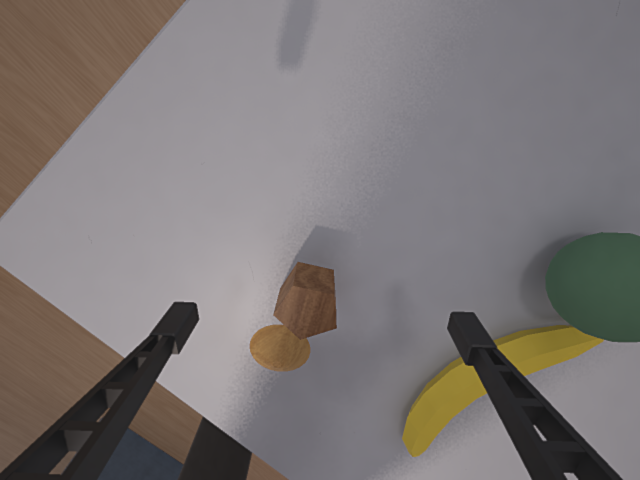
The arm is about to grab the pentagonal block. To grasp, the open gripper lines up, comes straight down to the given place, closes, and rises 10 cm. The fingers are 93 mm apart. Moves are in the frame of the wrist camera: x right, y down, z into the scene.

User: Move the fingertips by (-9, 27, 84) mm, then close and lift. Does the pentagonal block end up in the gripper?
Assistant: No

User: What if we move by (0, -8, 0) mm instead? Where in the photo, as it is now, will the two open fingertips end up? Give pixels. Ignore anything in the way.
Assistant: (198, 288) and (448, 297)

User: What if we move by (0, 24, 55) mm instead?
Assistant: (237, 332) and (407, 338)

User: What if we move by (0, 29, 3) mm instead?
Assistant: (201, 384) and (444, 394)

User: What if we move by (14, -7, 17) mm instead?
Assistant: (247, 286) and (465, 293)

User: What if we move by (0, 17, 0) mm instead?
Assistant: (198, 356) and (448, 366)

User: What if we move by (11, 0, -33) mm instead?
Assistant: (195, 338) and (540, 351)
